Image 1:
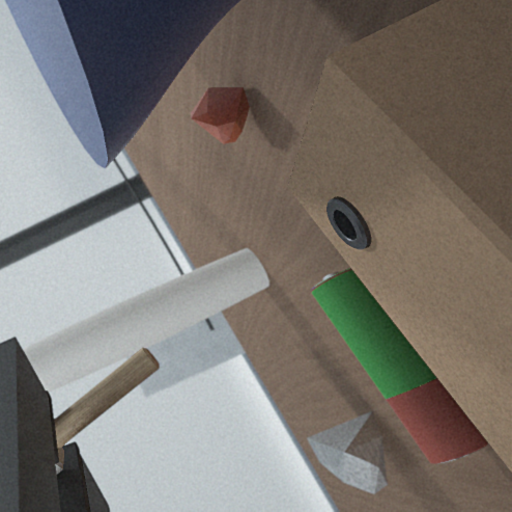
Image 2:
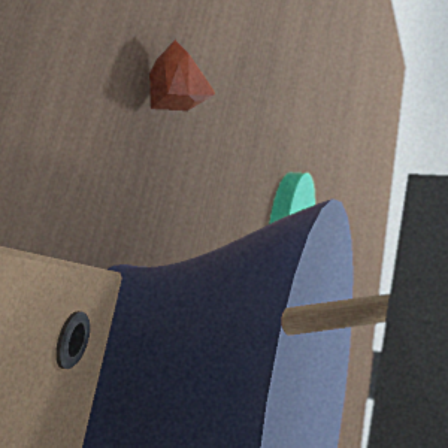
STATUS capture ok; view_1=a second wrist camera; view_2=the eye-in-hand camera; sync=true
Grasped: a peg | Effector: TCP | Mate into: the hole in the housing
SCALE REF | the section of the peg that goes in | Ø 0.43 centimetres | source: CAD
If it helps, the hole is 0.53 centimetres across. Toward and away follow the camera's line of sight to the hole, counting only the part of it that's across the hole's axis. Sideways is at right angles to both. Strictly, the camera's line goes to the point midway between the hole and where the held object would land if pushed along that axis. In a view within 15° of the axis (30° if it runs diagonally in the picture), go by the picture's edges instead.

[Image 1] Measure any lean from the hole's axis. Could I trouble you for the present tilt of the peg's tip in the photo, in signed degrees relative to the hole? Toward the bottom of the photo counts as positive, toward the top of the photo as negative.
-13°

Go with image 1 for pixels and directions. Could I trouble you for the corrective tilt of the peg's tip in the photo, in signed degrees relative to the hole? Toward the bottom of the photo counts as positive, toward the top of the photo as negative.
+13°

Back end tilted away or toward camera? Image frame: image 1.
away

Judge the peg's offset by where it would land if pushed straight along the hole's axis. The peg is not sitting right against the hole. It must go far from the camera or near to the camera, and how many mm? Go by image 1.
Near to the camera, by 4.3 mm.

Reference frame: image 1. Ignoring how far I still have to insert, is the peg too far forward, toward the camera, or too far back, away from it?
It's too far back.

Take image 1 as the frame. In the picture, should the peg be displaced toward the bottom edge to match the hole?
No

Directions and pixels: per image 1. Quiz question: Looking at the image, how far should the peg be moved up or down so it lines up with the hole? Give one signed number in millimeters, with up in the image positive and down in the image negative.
+6.0 mm
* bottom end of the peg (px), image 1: [152, 356]
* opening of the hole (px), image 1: [343, 225]
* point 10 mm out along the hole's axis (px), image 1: [285, 252]
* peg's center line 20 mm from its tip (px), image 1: [63, 428]
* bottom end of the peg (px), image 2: [285, 321]
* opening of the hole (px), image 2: [77, 340]
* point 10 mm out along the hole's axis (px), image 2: [134, 345]
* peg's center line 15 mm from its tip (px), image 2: [372, 309]
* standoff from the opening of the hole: 36.3 mm
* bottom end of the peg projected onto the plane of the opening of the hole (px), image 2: [72, 303]
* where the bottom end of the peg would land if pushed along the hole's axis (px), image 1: [355, 263]

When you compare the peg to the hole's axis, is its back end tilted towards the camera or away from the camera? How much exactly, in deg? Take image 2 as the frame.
towards, 12°

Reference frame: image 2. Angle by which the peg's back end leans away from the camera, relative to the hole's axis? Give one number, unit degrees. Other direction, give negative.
-12

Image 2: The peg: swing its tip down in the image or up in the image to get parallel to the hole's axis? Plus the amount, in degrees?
up, 11°
